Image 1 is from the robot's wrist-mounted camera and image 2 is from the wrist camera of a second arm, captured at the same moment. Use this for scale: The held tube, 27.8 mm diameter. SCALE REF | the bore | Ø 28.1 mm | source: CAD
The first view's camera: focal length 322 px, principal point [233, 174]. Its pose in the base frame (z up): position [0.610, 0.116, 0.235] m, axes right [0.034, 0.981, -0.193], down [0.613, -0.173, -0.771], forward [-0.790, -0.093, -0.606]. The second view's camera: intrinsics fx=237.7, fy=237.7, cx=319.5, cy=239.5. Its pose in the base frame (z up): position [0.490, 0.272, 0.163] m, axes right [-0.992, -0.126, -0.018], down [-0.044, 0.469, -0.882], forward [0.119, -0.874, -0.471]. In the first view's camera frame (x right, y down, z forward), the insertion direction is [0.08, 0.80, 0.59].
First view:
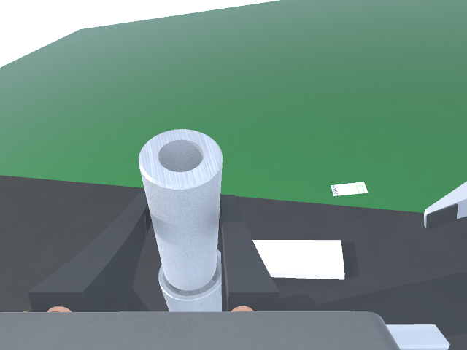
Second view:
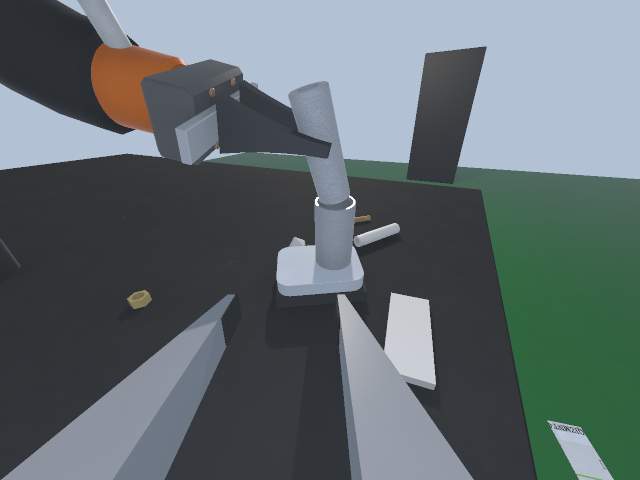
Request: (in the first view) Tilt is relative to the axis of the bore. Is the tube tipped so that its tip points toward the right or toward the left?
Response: Its tip points toward the left.

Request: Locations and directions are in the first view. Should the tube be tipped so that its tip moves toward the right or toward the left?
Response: Its tip should move toward the right.

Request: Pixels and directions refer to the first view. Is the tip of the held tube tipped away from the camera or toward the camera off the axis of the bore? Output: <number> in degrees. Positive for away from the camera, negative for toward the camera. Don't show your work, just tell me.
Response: 15

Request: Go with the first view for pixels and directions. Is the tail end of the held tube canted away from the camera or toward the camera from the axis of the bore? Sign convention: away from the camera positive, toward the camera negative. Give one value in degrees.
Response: -15

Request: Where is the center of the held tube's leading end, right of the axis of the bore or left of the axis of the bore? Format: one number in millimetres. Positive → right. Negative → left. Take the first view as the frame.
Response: -0.7

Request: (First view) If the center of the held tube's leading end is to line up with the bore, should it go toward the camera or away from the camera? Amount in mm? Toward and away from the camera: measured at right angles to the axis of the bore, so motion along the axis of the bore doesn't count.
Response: away, 0.7 mm

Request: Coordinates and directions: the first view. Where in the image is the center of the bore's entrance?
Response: [192, 269]

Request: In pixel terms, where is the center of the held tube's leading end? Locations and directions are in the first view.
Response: [190, 264]

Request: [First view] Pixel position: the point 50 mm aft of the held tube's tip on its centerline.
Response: [185, 211]

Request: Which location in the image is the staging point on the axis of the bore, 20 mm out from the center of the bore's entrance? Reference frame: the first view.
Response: [186, 244]

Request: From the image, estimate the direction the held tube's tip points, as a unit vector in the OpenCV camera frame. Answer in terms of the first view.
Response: [-0.07, 0.65, 0.76]

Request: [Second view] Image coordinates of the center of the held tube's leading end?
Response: [334, 195]

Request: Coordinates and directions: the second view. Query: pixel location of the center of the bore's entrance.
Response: [335, 201]

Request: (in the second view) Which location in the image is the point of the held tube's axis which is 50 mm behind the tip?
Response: [320, 138]

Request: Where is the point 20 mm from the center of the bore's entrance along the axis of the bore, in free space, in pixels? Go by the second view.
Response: [335, 179]

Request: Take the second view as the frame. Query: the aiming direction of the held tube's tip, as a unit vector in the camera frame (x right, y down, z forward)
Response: [0.25, 0.73, 0.64]

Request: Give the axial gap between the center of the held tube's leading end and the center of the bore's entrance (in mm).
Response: 5.3 mm

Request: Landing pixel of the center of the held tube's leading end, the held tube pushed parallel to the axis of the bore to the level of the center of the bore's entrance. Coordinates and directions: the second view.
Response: [334, 200]

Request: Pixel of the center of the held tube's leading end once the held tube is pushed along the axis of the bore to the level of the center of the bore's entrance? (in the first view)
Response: [191, 270]

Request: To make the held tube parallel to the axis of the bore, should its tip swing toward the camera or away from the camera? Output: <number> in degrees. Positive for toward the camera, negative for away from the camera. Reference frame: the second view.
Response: 7

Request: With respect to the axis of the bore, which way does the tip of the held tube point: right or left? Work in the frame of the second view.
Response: right

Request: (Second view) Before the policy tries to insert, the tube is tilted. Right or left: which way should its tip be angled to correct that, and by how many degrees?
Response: Left, 14 degrees
